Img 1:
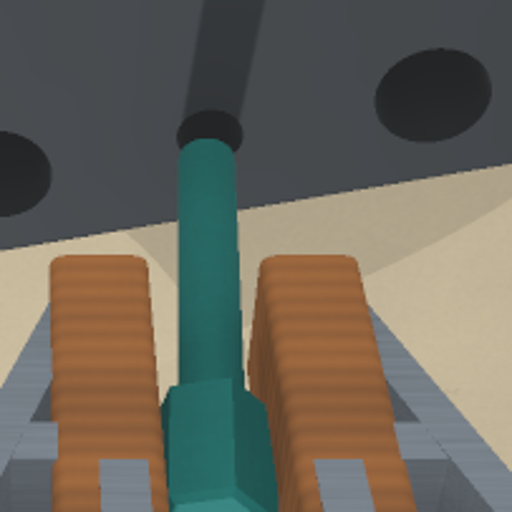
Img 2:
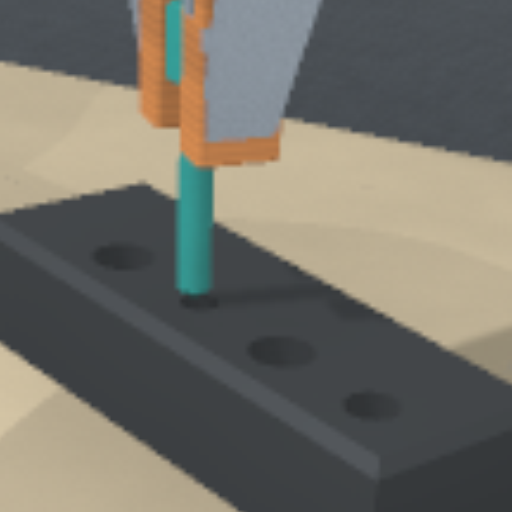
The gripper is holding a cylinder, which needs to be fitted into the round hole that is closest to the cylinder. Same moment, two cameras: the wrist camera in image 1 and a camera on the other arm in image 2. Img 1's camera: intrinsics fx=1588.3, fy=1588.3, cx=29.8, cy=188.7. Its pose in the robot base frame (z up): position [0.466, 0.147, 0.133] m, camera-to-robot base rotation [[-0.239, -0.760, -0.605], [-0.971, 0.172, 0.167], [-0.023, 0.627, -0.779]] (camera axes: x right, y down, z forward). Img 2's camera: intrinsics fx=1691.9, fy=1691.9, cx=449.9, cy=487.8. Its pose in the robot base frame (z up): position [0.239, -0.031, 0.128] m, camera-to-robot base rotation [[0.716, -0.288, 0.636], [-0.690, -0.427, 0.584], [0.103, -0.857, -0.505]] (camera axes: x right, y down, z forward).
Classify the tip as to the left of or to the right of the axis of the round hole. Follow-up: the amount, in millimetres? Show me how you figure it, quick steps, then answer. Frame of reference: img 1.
Tip at (206, 156), round hole at (209, 136)
Gap along the axis ≈ 1.8 mm
Pushed straight in, it lands at (205, 144)
Its miss has a component of 5.5 px to the left
Scale that way ≈ 11.36 px/mm
Offset = 5.5 / 11.36 = 0.5 mm
Answer: 0.5 mm left

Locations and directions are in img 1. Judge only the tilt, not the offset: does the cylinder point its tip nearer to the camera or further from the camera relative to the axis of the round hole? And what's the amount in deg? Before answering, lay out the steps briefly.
Tip at (206, 156)
30 mm back along its center line: (211, 401)
If it were straight, that would be at (232, 406)
The difference has a component of 6.5 px nearer to the camera
At about 9.47 px/mm, that's 6.5 / 9.47 = 0.7 mm
Its rear end leans asin(0.7 / 30) = 1° that way, so its tip points further from the camera
Answer: 1° further

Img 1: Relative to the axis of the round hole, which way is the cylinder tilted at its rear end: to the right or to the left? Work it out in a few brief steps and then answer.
Tip at (206, 156)
30 mm back along its center line: (211, 401)
If it were straight, that would be at (232, 406)
The difference has a component of 20.5 px to the left
At about 13.75 px/mm, that's 20.5 / 13.75 = 1.5 mm
Its rear end leans asin(1.5 / 30) = 3° that way, so its tip points to the right
Answer: Left

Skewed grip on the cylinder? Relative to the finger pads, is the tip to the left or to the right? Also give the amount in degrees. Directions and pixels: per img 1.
4° right
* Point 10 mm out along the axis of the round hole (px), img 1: (217, 208)
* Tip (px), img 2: (193, 291)
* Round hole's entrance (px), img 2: (199, 302)
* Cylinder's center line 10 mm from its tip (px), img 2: (195, 226)
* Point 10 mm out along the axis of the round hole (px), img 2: (201, 239)
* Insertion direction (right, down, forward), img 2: [-0.10, 0.86, 0.50]
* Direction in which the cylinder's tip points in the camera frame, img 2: [-0.09, 0.88, 0.46]
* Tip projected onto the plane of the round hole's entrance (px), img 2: (193, 301)
